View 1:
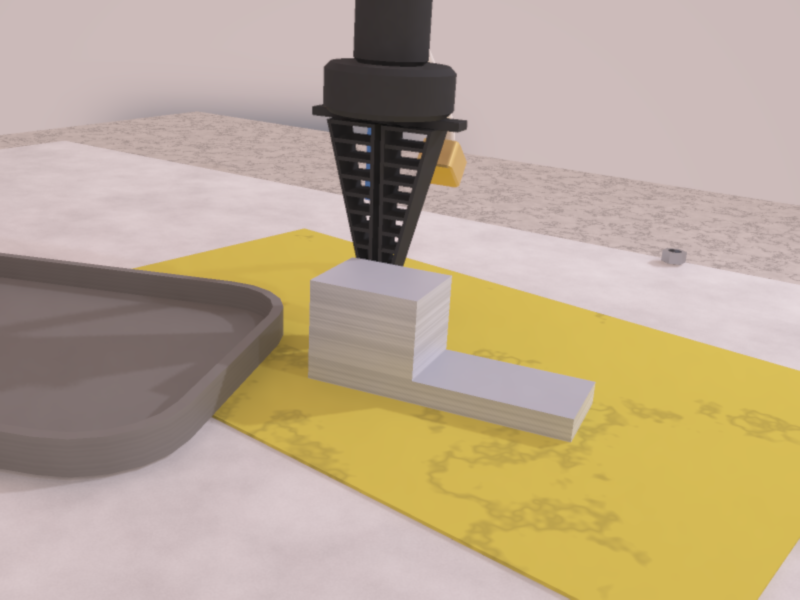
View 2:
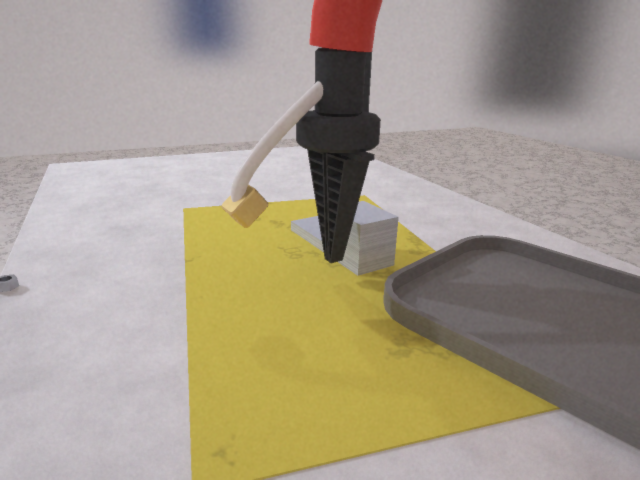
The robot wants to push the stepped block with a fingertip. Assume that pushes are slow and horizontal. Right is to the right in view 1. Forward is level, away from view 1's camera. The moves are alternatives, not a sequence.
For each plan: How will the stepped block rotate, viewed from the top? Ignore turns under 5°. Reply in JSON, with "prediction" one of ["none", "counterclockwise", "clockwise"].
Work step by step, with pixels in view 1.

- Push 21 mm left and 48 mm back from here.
Center of mass: (408, 341)
Path: (378, 302) to (343, 326)
Looking along the push, its line passes 46 mm right of the center of mass.
Pushing on the right turns it counterclockwise.
Answer: {"prediction": "counterclockwise"}

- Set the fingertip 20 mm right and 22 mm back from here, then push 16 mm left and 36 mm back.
Center of mass: (408, 341)
Path: (409, 314) to (383, 334)
Looking along the push, its line passes 19 mm right of the center of mass.
Pushing on the right turns it counterclockwise.
Answer: {"prediction": "counterclockwise"}

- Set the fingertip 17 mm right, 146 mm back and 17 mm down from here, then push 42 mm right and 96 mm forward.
Center of mass: (408, 341)
Path: (402, 427) to (469, 359)
Looking along the push, its line passes 28 mm right of the center of mass.
Pushing on the right turns it counterclockwise.
Answer: {"prediction": "counterclockwise"}

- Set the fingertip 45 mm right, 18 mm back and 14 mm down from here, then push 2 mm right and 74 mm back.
Center of mass: (408, 341)
Path: (445, 334) to (454, 382)
Looking along the push, its line passes 27 mm left of the center of mass.
Pushing on the left turns it clockwise.
Answer: {"prediction": "clockwise"}

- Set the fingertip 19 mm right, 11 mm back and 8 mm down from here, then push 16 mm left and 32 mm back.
Center of mass: (408, 341)
Path: (405, 321) to (381, 338)
Looking along the push, its line passes 26 mm right of the center of mass.
Pushing on the right turns it counterclockwise.
Answer: {"prediction": "counterclockwise"}

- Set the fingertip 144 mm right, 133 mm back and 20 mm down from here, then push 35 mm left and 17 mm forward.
Center of mass: (408, 341)
Path: (634, 433) to (566, 415)
Looking along the push, its line passes 2 mm left of the center of mass.
That leaves almost no lever to turn it.
Answer: {"prediction": "none"}
